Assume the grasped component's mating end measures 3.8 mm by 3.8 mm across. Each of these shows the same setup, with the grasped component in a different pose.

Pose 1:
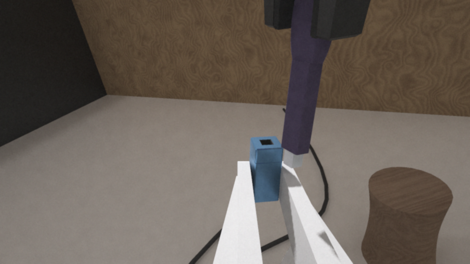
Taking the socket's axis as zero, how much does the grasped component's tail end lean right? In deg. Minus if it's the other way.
+2
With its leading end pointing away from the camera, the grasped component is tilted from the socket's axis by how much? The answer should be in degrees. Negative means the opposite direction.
-7
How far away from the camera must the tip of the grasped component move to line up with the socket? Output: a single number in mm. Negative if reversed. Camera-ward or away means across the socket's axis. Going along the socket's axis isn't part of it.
+24.8
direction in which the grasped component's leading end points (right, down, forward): [-0.07, 0.94, 0.32]

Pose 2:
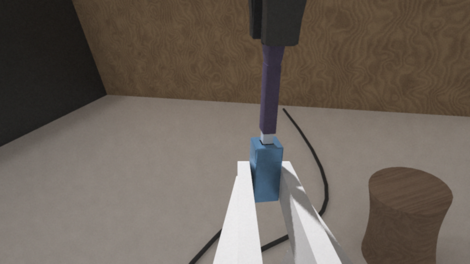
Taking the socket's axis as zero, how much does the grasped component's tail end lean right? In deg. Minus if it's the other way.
0
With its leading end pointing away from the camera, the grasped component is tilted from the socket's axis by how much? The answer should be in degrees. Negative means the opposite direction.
0
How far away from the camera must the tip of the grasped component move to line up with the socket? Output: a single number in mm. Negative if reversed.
0.0
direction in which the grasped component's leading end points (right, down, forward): [-0.01, 0.91, 0.42]

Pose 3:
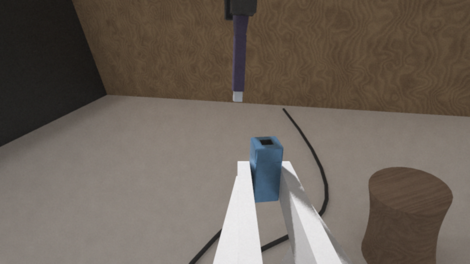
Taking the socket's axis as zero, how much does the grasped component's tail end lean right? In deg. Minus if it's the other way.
0
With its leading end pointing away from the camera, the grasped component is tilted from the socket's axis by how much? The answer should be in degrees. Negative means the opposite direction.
-11
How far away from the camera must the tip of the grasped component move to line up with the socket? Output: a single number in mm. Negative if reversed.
-30.4
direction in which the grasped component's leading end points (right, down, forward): [-0.03, 0.97, 0.24]

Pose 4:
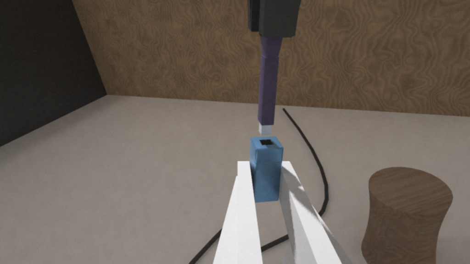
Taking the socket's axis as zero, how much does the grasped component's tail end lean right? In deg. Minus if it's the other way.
0
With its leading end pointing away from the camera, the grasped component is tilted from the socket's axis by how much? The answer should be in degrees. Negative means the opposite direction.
0
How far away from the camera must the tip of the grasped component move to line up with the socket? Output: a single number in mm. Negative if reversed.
-3.3
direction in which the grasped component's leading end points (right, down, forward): [-0.01, 0.91, 0.42]

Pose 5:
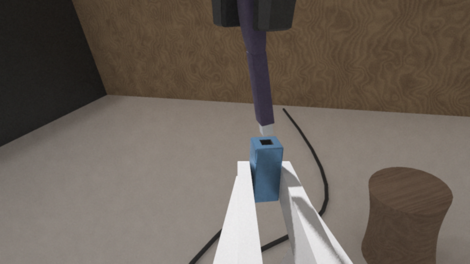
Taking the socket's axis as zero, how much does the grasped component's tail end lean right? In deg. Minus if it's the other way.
-10
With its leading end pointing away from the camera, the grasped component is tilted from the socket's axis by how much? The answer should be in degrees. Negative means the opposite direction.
+4
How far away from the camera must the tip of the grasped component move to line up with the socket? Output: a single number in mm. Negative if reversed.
+3.3
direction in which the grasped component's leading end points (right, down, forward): [0.17, 0.88, 0.45]

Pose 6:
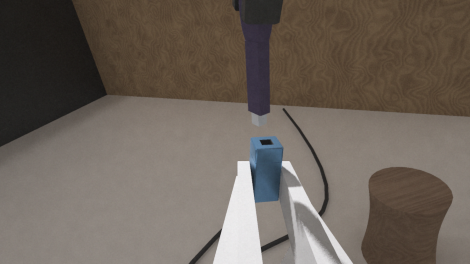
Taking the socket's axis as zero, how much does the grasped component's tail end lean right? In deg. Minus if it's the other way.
-4
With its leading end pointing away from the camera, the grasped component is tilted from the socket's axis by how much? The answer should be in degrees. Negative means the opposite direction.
+3
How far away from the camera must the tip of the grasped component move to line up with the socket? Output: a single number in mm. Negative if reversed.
+1.7
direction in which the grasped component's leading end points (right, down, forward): [0.07, 0.88, 0.47]

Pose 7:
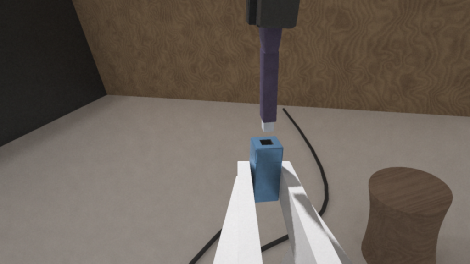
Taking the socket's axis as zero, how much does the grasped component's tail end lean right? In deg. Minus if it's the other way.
-2
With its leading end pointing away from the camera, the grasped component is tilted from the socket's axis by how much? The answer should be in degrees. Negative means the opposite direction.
+7
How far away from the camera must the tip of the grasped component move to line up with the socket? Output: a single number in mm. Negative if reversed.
+0.2
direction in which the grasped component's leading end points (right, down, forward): [0.04, 0.85, 0.52]

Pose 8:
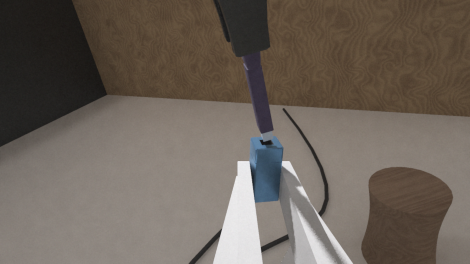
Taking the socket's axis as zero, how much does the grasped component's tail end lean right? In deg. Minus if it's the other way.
-13
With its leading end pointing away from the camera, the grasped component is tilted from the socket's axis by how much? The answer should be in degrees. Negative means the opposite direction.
+11
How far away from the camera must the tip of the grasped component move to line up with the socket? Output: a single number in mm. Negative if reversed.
0.0
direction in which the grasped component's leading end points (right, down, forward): [0.23, 0.81, 0.54]
